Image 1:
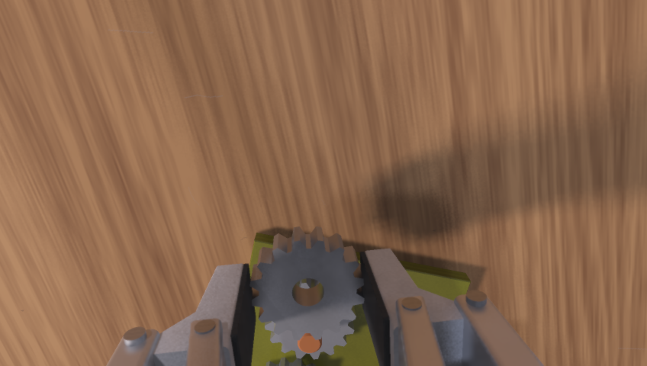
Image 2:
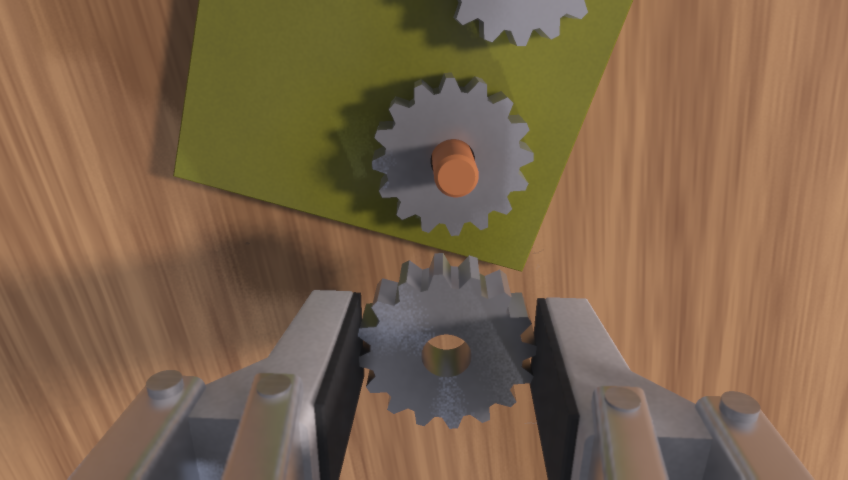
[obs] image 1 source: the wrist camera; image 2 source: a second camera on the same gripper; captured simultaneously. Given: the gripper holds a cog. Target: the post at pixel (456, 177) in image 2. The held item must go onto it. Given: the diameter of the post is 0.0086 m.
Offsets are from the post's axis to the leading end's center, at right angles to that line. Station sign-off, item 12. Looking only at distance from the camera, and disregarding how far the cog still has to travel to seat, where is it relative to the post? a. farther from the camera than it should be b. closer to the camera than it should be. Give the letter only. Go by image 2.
a

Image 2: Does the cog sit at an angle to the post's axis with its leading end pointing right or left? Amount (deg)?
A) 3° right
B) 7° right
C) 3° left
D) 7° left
A

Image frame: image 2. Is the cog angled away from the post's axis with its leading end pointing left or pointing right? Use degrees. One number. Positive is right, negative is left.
3

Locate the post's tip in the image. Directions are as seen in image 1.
(309, 344)

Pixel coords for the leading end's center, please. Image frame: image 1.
(307, 275)

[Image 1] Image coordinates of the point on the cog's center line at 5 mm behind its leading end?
(307, 284)

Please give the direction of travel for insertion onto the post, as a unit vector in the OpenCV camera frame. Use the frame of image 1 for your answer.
[-0.02, -0.31, 0.95]

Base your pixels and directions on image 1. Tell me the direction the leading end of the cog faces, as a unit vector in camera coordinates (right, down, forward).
[-0.07, -0.31, 0.95]

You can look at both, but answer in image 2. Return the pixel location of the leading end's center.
(446, 329)

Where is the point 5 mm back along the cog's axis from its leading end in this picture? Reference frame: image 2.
(446, 343)

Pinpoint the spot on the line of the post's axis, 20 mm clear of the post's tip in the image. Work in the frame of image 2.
(465, 213)

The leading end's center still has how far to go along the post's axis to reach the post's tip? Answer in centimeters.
0.52 cm

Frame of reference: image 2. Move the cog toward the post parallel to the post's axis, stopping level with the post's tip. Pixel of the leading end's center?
(445, 316)

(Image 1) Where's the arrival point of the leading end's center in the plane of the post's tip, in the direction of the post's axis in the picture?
(307, 266)
